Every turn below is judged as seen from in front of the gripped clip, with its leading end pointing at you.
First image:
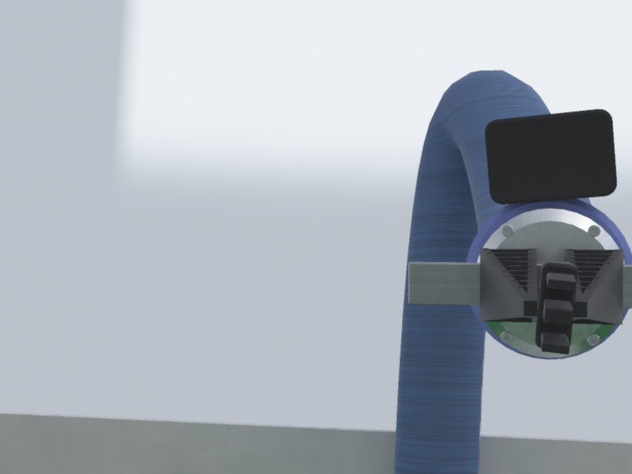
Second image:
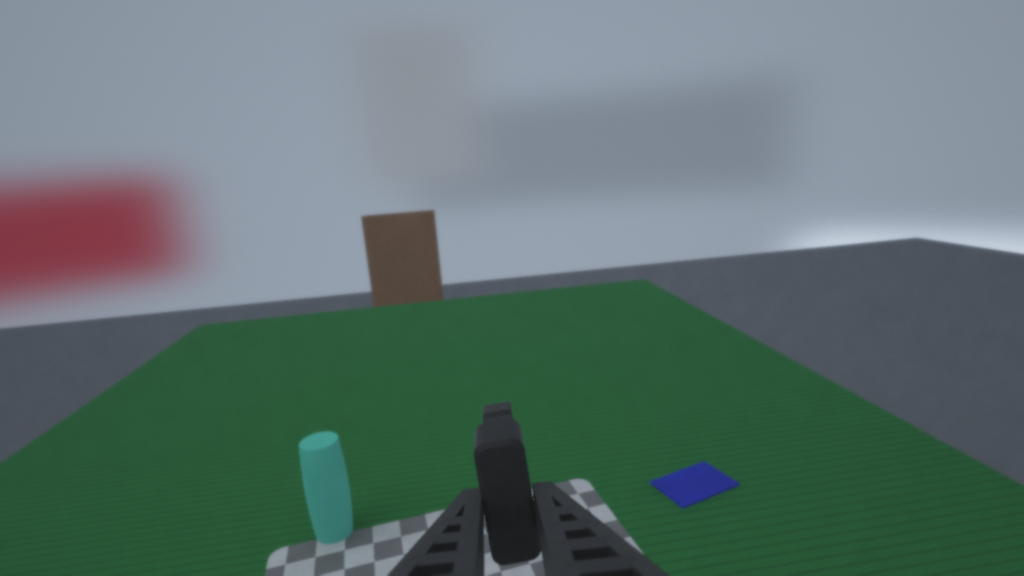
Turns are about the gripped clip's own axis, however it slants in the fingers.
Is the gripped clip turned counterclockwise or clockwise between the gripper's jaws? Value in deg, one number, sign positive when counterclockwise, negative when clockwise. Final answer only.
-4.9
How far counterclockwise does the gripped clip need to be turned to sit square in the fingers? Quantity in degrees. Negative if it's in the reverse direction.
+4.9
